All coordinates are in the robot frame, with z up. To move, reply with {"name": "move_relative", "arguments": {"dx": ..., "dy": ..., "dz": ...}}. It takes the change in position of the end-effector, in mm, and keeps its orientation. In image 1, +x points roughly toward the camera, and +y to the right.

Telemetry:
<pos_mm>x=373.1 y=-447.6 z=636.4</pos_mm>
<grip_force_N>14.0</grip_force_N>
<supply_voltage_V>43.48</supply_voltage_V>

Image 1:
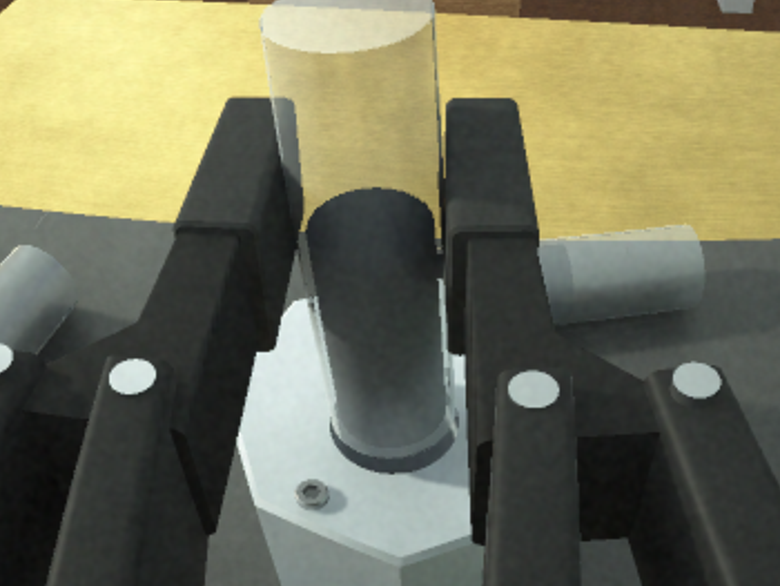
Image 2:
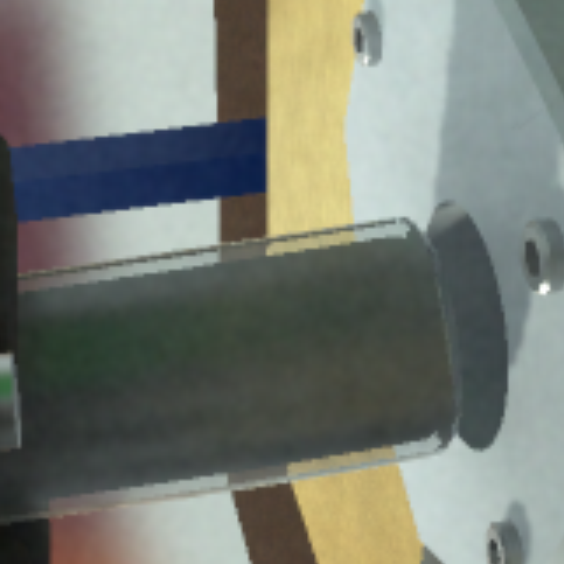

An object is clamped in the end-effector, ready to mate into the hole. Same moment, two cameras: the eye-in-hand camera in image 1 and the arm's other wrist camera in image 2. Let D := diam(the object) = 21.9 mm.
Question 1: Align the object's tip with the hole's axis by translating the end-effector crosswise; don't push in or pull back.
{"name": "move_relative", "arguments": {"dx": -0.4, "dy": 0.0, "dz": 0.0}}
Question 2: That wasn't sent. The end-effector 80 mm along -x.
{"name": "move_relative", "arguments": {"dx": -80.0, "dy": 0.0, "dz": 0.0}}
